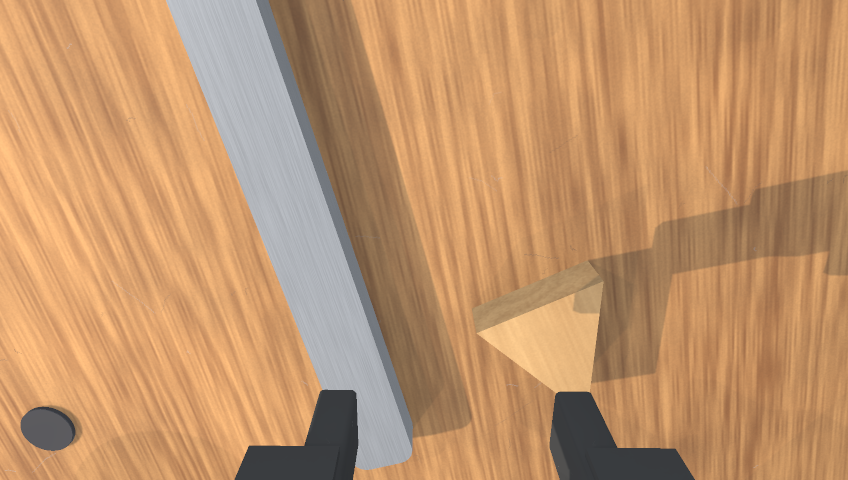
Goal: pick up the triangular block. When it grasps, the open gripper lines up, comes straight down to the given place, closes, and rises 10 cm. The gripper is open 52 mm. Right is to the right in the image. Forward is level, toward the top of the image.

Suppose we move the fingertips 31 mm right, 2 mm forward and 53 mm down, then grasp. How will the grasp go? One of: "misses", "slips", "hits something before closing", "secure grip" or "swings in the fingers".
secure grip
